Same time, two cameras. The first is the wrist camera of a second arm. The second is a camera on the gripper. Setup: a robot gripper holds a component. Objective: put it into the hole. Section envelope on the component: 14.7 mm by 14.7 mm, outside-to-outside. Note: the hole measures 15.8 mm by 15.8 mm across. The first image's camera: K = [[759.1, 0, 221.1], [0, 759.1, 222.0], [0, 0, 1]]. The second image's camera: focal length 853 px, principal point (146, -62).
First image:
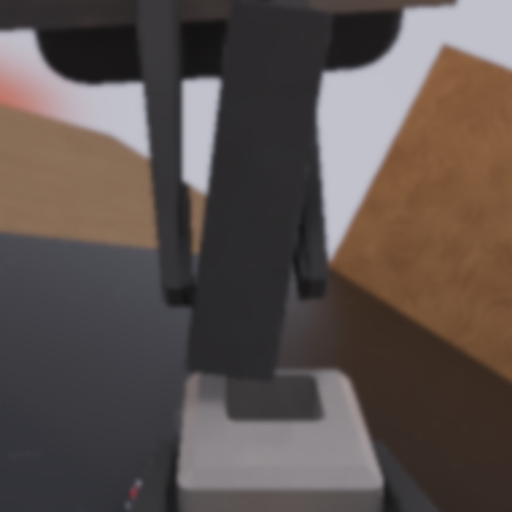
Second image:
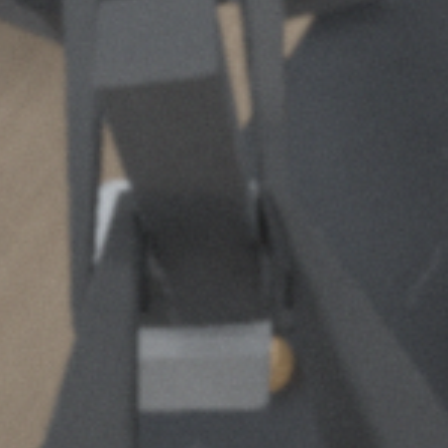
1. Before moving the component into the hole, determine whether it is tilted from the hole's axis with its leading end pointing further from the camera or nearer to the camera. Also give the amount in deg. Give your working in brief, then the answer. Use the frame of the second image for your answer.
If it were straight, the component would be seen about 29° from end-on
It's seen about 29° from end-on
Its back end leans 29 - 29 = 0°
Answer: 0°
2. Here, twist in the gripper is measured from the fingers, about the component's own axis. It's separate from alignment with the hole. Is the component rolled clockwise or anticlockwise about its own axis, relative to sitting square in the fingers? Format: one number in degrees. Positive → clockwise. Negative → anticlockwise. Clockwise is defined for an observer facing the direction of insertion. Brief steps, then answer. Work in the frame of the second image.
Across its leading end, its midline runs from (176, 284) to (267, 278)
Square in the fingers, that would run from (176, 286) to (267, 276)
So it's rolled about 2° clockwise
Answer: 2
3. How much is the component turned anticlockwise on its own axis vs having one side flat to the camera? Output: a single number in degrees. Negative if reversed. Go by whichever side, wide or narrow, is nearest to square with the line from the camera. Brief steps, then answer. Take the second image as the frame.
Across its leading end, its midline runs from (176, 284) to (267, 278)
Square to the camera, that would run from (177, 293) to (265, 269)
So it's rolled about 12° clockwise
Answer: -12
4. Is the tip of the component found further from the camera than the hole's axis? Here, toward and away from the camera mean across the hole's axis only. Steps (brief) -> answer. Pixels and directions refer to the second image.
The second image: leading end at (221, 281), hole at (177, 282)
The first image: leading end at (229, 357), hole at (272, 396)
Let g be the gap along the axis, d the offset away from the second image's camera, and s the offset to the right in the second image
s ≈ 7.2 mm
In the second image it looks -0.4 mm out along the axis: 0.48 g + 0.87 d - 0.04 s = -0.4
In the first image it looks 6.2 mm out along the axis: 0.88 g - 0.48 d - 0.04 s = 6.2
Solving: g = 5.6 mm, d = -3.2 mm
Answer: no
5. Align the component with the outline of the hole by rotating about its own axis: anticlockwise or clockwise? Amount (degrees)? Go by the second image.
anticlockwise, 1°
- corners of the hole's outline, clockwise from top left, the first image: (225, 374), (314, 374), (326, 421), (225, 421)
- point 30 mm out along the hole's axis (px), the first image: (276, 223)
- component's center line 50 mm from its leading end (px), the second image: (166, 76)
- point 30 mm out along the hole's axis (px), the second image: (168, 175)
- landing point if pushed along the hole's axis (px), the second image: (221, 299)
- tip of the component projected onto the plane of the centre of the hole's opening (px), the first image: (229, 387)
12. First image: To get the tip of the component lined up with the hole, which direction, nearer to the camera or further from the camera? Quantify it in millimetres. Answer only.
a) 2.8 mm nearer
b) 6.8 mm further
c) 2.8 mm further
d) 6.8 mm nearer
a
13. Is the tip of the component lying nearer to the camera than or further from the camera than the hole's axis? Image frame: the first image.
further
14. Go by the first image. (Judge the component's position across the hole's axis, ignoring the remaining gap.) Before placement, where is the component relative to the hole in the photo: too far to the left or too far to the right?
It's too far to the left.
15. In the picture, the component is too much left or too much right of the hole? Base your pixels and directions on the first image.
Too much left
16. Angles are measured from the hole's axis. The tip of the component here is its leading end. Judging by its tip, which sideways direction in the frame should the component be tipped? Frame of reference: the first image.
Right
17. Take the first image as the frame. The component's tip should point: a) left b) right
b
